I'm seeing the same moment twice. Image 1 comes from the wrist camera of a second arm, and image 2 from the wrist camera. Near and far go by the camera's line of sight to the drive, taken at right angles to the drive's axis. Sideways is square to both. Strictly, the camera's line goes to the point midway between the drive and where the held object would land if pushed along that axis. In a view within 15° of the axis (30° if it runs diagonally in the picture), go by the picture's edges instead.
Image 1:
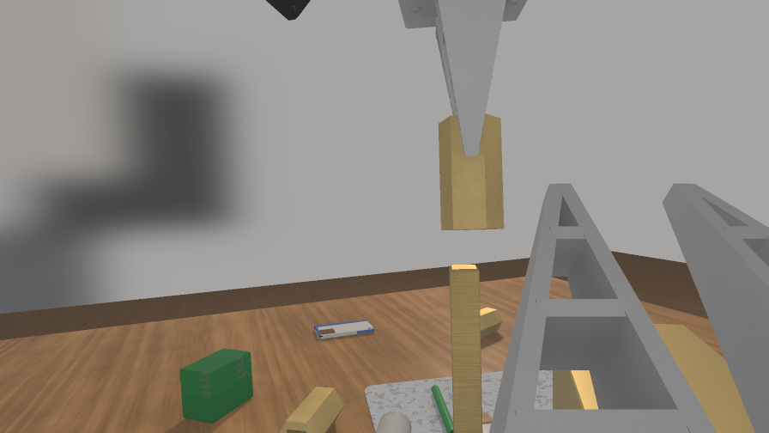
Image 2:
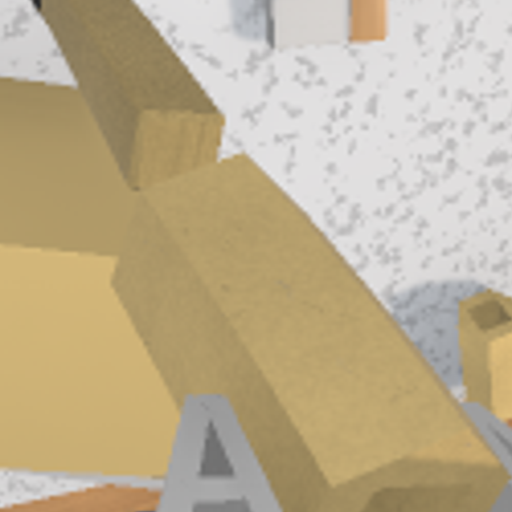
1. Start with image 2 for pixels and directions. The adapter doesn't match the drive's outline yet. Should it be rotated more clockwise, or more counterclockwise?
It should be rotated more counterclockwise.
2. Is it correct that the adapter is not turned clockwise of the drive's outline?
No
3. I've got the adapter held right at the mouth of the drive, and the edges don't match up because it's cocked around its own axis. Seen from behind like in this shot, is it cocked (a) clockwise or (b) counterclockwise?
a
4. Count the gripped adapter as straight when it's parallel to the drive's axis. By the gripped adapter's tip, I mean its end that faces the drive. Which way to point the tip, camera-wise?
Away from the camera.
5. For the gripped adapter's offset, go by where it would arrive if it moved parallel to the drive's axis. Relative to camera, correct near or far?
Near
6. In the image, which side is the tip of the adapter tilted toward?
Left
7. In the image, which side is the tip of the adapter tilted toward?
Left
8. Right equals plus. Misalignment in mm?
-2 mm
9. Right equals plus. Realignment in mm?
2 mm
